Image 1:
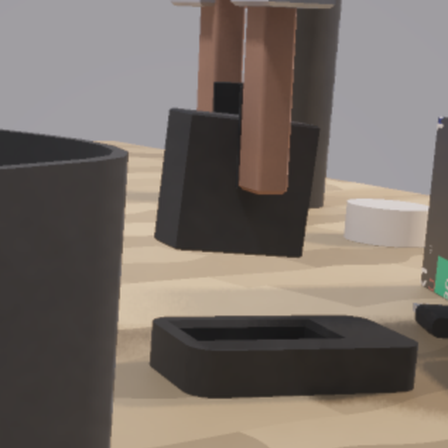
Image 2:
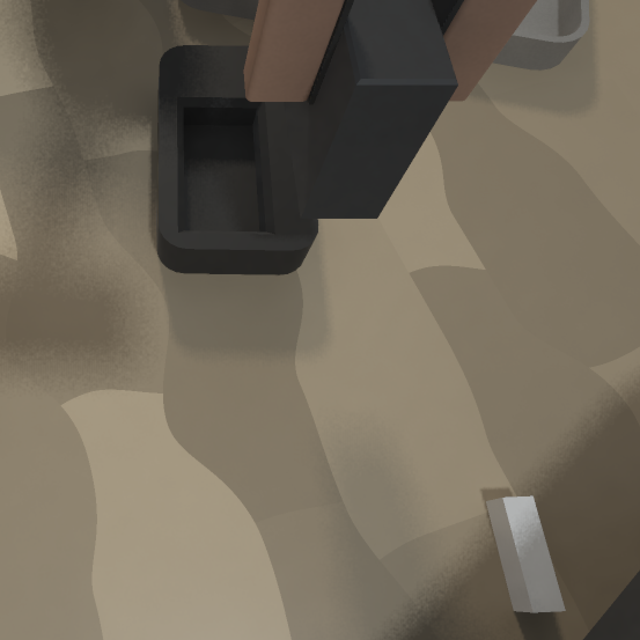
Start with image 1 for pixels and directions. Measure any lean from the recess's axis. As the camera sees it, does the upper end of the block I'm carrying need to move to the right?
No
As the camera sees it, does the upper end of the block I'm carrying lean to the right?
Yes
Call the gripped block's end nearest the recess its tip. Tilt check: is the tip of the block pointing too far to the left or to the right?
left
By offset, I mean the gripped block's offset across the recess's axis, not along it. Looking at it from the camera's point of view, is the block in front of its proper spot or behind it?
front
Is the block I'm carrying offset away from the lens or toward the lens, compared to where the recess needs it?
It's offset toward the lens.
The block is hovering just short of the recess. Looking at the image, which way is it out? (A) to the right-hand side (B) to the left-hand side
B
